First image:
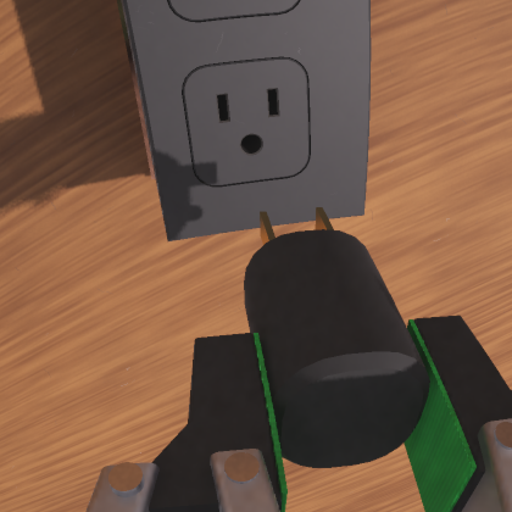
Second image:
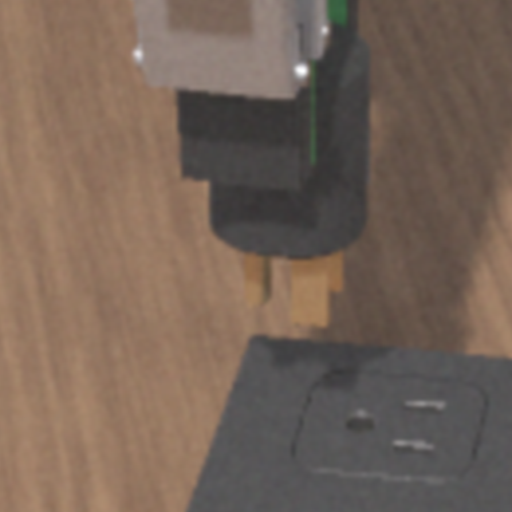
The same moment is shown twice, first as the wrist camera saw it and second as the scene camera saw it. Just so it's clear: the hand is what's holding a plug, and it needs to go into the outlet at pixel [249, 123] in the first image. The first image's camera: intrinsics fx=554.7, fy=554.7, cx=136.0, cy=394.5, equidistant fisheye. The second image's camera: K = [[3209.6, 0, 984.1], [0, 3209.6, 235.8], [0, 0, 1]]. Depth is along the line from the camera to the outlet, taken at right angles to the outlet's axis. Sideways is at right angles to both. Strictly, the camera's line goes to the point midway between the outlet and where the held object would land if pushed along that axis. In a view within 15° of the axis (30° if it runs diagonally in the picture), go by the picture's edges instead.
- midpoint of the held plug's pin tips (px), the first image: (290, 239)
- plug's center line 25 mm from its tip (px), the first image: (315, 308)
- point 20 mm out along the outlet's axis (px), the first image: (270, 154)
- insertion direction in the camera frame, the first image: [-0.06, -0.74, 0.67]
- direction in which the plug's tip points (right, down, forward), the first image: [0.02, -0.74, 0.67]
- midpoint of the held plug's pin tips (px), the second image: (289, 303)
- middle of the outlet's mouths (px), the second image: (391, 425)
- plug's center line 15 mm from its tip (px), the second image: (289, 234)
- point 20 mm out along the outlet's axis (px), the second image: (390, 340)
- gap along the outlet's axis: 28 mm
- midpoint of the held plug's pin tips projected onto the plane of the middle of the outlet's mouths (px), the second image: (294, 423)
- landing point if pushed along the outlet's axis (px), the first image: (262, 184)
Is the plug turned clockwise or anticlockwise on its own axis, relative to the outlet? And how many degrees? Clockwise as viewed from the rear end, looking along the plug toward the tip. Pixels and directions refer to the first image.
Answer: 1° clockwise
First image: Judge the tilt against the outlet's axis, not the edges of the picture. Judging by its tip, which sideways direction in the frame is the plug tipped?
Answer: Right
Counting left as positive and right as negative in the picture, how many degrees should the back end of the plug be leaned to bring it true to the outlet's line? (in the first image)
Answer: -3°
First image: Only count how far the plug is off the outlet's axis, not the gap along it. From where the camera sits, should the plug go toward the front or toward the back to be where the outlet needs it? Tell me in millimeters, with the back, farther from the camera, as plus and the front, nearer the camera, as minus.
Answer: -17 mm
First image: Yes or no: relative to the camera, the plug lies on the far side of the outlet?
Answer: Yes
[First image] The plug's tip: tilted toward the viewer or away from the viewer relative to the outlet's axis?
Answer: away
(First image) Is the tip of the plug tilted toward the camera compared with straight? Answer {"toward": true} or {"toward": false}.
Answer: {"toward": false}
